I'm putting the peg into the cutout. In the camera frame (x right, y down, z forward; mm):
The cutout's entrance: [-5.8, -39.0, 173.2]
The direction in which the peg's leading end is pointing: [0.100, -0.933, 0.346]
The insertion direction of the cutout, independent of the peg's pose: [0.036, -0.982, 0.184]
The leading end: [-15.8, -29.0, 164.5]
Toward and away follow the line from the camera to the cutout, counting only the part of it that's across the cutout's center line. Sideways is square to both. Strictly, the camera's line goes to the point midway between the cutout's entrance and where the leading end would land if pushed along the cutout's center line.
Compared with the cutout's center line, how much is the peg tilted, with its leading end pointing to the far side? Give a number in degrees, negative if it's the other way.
9

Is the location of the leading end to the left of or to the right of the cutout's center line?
left

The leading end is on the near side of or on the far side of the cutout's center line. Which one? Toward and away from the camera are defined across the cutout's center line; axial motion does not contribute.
near side

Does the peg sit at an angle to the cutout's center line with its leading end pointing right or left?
right
